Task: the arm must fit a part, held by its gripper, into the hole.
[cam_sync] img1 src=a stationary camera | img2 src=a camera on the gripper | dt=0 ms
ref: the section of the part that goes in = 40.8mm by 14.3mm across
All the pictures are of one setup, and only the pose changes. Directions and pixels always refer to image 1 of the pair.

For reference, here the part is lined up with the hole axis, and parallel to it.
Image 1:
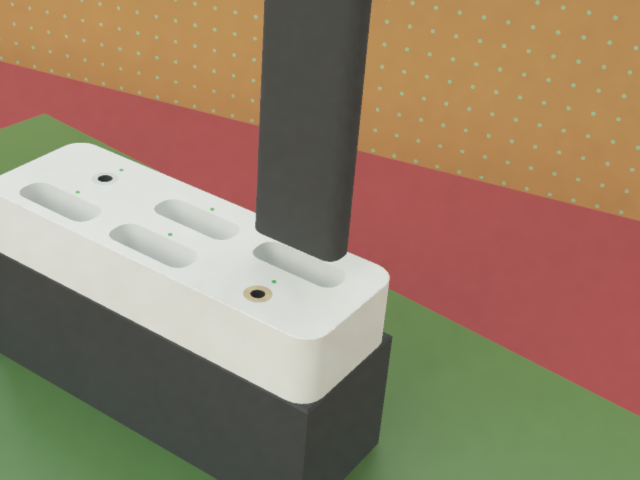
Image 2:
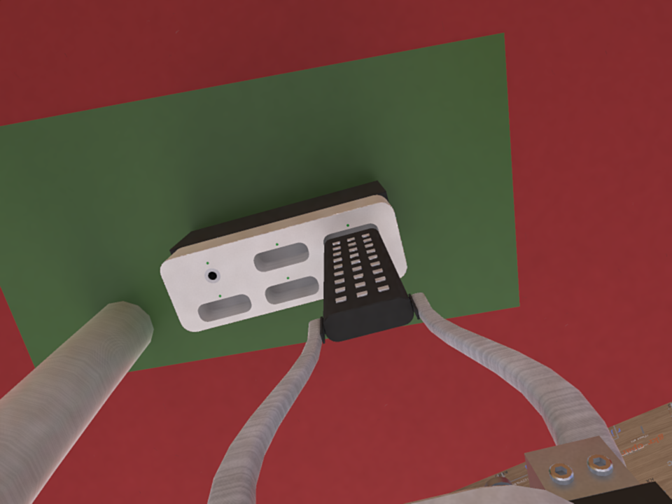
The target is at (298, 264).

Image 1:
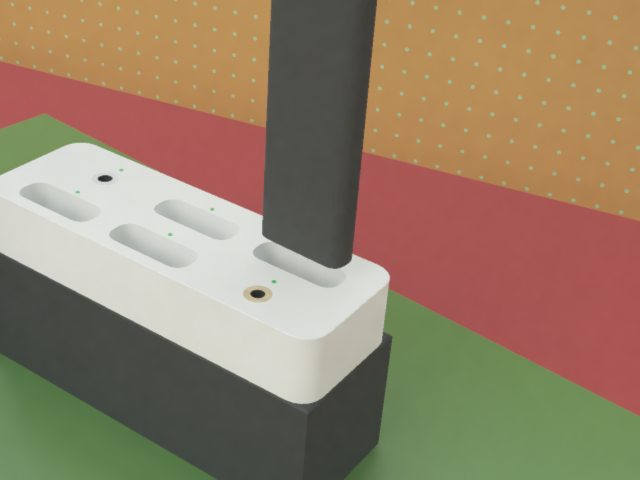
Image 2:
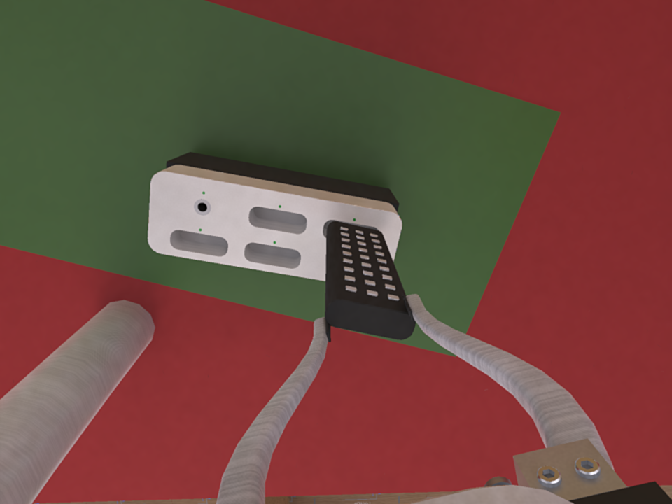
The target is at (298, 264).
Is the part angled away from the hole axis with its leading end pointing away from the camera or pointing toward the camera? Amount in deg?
0°
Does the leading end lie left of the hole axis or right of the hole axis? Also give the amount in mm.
2.4 mm right
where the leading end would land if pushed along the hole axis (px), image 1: (304, 263)
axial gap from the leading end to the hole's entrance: 8.5 mm

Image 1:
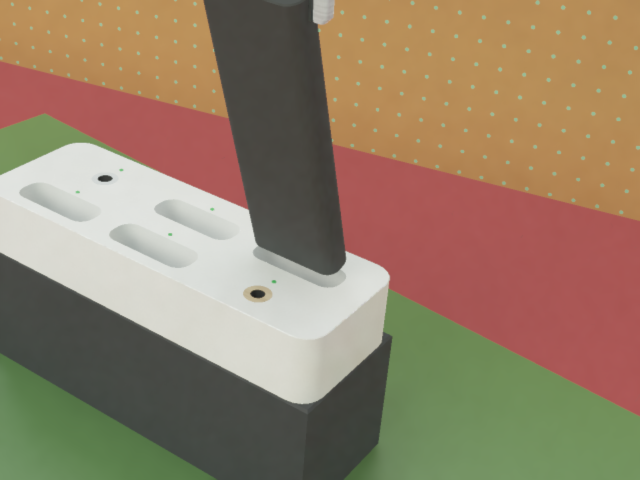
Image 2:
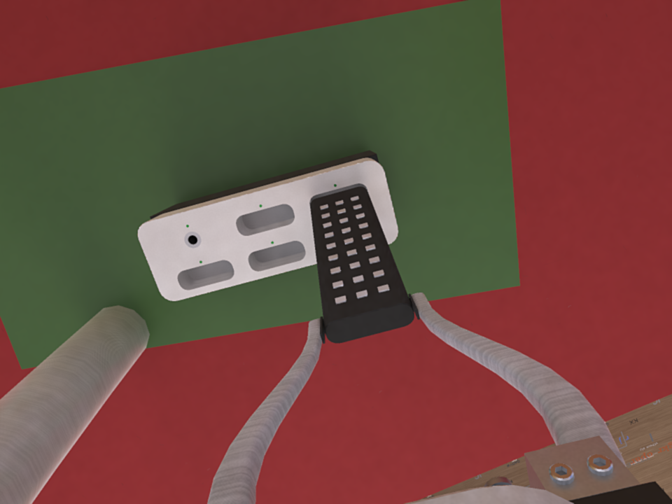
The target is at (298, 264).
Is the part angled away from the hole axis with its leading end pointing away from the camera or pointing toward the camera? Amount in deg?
15° away
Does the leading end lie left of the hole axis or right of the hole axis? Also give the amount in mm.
0.1 mm right
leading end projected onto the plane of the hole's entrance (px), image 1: (299, 264)
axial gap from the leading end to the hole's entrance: 7.0 mm

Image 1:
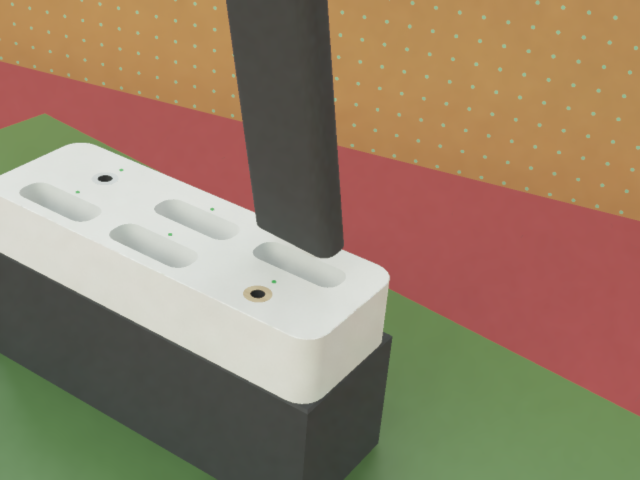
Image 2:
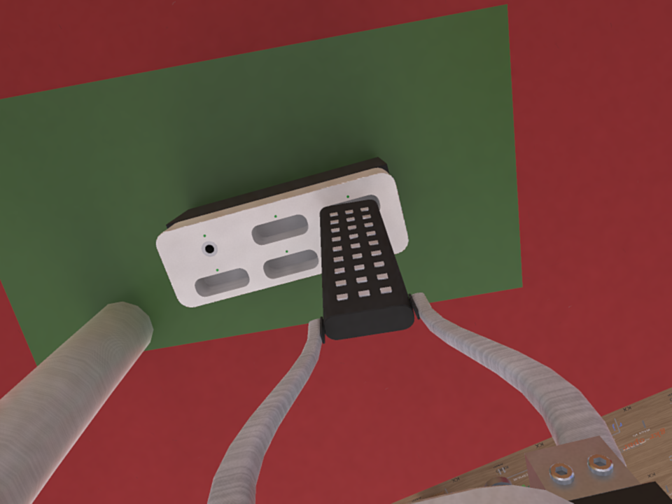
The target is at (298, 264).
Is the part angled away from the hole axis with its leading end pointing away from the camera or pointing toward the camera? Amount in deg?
9° away
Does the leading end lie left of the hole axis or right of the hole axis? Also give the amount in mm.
0.6 mm left
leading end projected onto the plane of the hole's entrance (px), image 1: (297, 260)
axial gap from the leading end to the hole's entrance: 12.6 mm

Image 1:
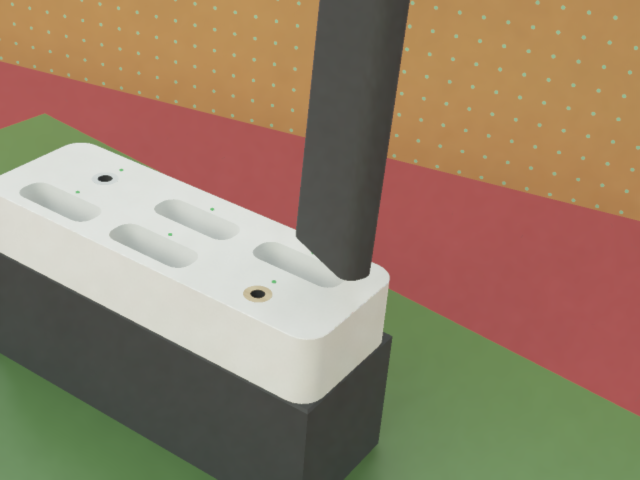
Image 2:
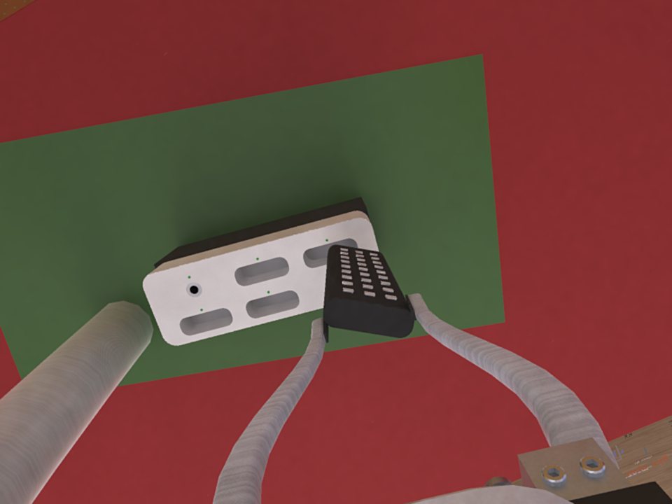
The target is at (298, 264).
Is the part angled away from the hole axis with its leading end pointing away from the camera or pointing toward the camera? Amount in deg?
2° toward
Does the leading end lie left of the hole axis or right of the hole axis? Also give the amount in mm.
12.7 mm right
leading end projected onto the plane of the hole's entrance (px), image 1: (328, 284)
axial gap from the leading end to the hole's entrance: 14.1 mm
